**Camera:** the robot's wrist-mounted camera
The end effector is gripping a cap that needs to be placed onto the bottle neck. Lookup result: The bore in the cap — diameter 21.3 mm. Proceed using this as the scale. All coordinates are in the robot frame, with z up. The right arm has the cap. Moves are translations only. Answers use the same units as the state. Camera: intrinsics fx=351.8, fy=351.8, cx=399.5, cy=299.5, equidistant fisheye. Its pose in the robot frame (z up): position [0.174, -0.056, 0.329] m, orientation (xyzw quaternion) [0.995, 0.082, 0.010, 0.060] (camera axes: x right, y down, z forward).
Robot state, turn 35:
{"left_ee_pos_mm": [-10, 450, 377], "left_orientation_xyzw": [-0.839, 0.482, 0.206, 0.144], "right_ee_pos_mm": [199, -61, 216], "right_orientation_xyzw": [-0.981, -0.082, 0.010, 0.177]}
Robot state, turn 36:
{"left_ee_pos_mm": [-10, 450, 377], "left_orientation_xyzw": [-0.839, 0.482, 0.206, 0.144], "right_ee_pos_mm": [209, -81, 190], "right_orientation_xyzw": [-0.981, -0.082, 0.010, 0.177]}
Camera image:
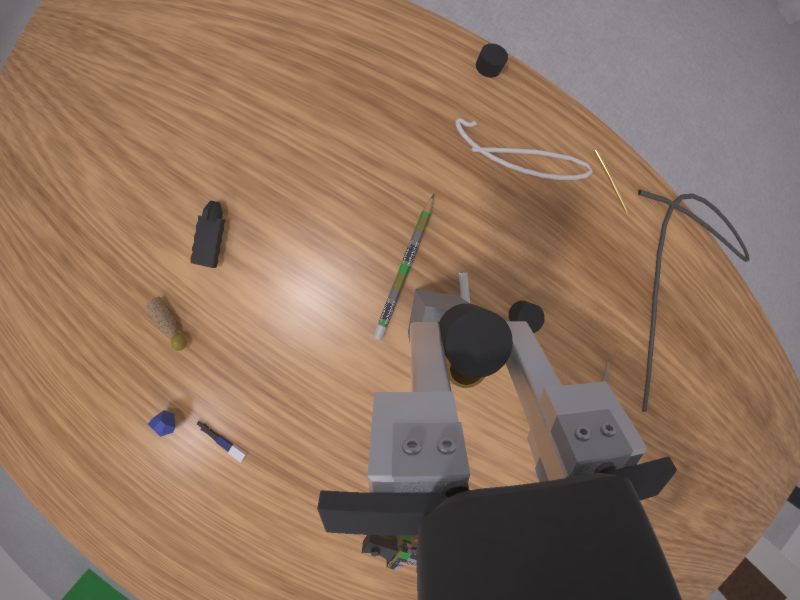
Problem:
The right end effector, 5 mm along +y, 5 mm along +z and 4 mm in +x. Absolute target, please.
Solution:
[213, -76, 195]
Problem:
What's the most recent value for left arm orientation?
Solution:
[-0.839, 0.482, 0.206, 0.144]
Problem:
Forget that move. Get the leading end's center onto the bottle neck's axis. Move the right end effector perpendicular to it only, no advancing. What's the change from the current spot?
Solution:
[5, -17, 0]
